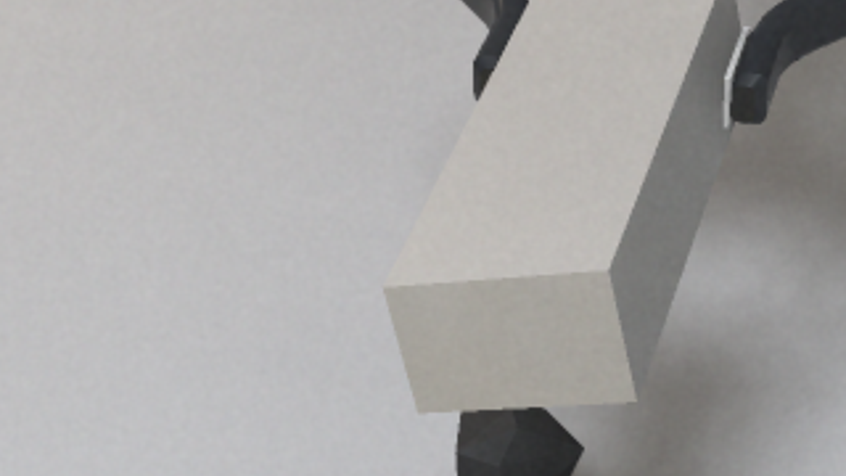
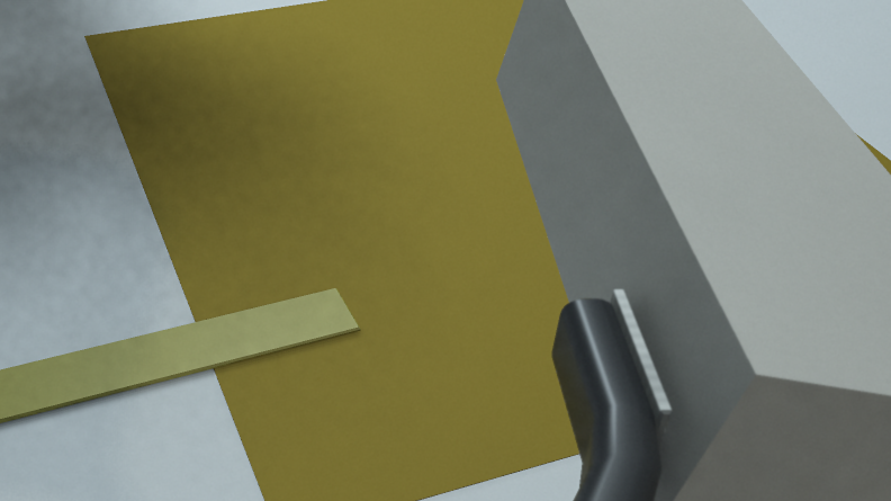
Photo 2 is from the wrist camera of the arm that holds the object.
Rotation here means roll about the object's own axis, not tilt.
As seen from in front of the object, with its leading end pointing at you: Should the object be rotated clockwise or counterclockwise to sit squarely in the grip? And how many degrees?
Clockwise, 11°
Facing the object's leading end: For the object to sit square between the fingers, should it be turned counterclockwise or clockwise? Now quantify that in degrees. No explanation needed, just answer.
Clockwise, 11°
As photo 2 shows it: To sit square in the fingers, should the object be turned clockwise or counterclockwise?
Counterclockwise
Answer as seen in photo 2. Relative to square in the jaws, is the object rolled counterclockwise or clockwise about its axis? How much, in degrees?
Clockwise, 11°
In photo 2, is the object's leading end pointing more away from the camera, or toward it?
Away
